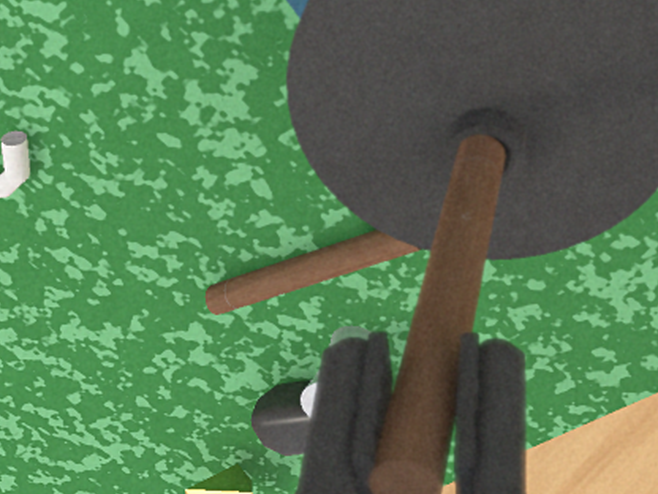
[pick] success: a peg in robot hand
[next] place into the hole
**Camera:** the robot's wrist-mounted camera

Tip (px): (481, 154)
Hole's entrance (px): (485, 159)
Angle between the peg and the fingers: 13°
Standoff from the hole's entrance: 2.4 mm
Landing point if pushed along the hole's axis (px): (481, 146)
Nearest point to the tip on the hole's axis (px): (485, 168)
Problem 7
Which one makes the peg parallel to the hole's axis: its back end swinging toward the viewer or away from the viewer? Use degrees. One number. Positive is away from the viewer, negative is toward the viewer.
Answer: 0
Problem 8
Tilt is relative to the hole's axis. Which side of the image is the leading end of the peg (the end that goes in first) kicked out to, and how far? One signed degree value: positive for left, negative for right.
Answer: -6°
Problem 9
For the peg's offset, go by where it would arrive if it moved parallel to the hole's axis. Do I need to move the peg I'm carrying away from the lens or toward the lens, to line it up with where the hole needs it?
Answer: I need to move it away from the lens.
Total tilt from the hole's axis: 6°
